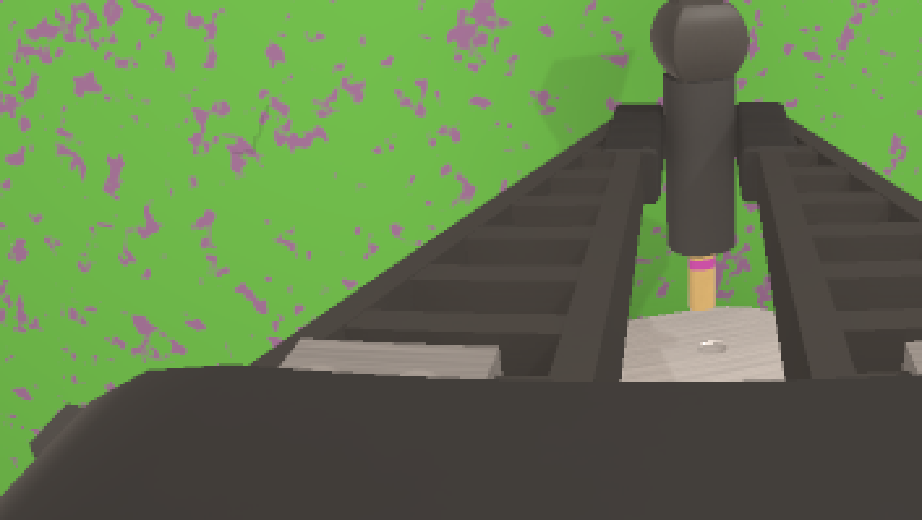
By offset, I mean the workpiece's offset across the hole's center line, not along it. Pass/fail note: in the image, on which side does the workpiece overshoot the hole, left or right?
Left
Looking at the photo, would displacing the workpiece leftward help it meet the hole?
No
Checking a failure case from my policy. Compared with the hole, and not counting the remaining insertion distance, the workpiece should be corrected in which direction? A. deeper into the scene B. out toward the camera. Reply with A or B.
A
